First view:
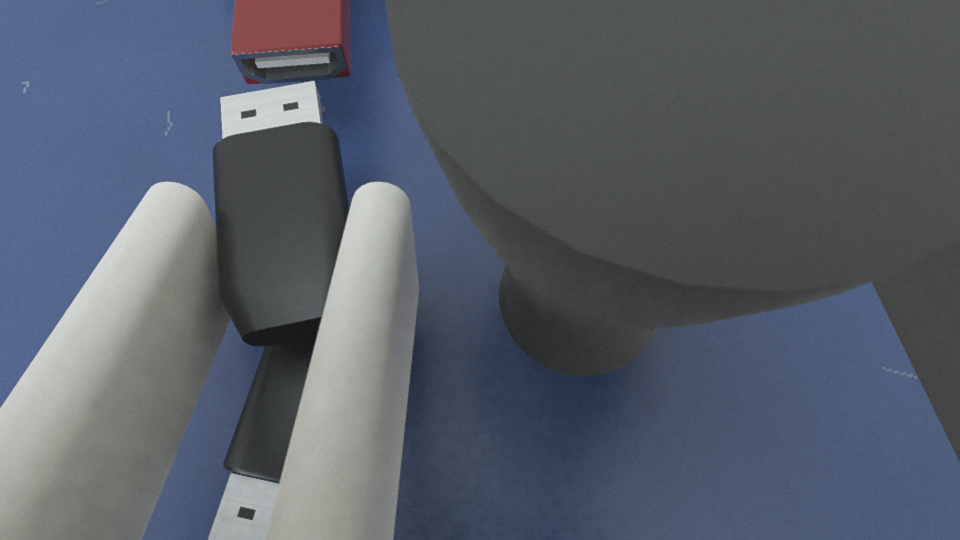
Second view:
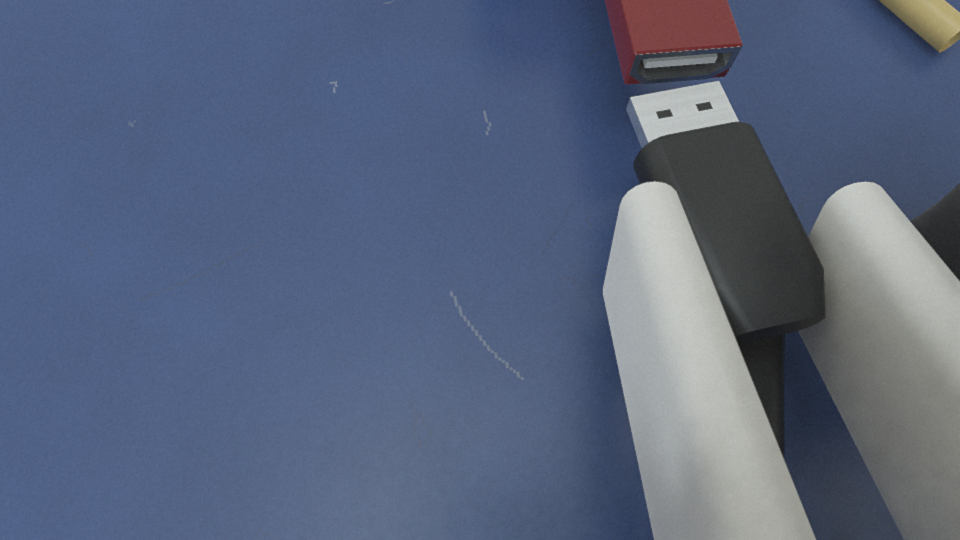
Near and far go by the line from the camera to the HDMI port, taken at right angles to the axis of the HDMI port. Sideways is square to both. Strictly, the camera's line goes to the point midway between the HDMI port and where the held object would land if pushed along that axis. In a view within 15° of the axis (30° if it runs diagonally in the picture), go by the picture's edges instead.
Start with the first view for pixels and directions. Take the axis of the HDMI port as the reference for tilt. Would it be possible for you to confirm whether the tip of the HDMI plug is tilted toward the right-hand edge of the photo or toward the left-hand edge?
It is tilted toward the left-hand edge.
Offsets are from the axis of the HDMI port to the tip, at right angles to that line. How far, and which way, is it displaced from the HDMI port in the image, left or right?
2.7 mm left
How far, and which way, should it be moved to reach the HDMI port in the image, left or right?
2.7 mm right
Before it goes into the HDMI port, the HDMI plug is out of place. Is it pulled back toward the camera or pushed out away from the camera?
Pushed out
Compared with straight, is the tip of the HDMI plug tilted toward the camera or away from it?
The tip is tilted 3° away from the camera.
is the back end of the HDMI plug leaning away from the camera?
no
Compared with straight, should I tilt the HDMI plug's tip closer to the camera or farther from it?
Closer to the camera.
